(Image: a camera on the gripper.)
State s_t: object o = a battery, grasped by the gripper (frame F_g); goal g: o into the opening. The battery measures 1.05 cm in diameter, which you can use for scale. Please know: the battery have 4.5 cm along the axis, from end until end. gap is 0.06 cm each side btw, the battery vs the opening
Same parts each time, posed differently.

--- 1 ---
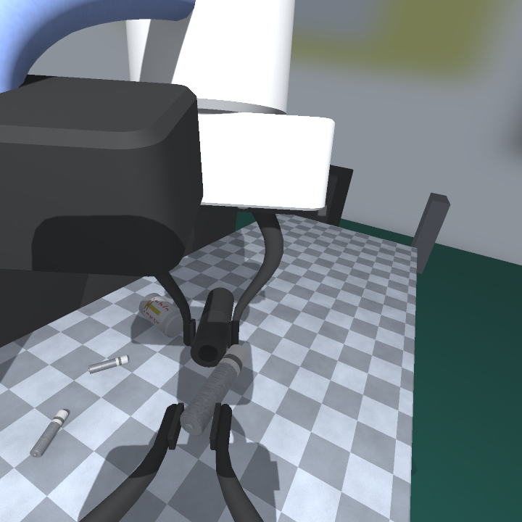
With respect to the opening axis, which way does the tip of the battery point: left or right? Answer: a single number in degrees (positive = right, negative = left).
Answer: 20
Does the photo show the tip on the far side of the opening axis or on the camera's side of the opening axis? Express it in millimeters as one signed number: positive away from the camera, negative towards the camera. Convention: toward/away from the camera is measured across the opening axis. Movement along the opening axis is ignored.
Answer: -18.2
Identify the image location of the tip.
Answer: (239, 352)
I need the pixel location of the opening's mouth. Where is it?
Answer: (208, 353)
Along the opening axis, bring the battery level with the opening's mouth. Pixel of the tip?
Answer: (241, 331)
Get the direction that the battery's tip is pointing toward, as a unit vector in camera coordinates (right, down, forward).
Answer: [0.35, -0.36, 0.86]

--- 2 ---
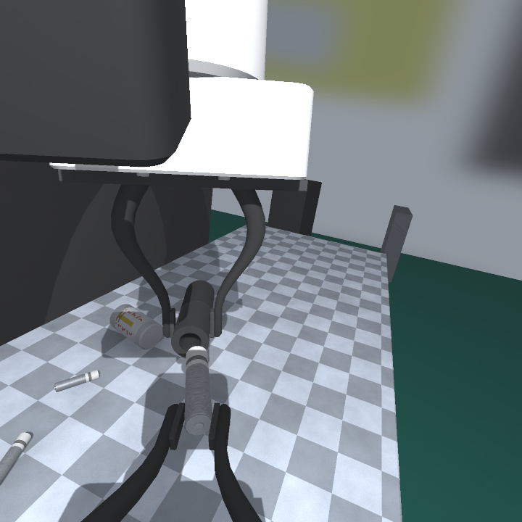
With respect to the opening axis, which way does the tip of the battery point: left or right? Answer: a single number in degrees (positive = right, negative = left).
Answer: -6
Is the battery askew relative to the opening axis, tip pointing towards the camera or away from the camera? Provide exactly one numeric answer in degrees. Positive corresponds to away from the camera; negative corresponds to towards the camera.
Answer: 2
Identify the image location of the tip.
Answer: (196, 354)
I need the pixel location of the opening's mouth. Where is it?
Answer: (190, 342)
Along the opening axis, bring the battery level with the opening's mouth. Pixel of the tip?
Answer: (198, 342)
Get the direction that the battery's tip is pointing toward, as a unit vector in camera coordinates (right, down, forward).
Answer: [-0.21, -0.31, 0.93]
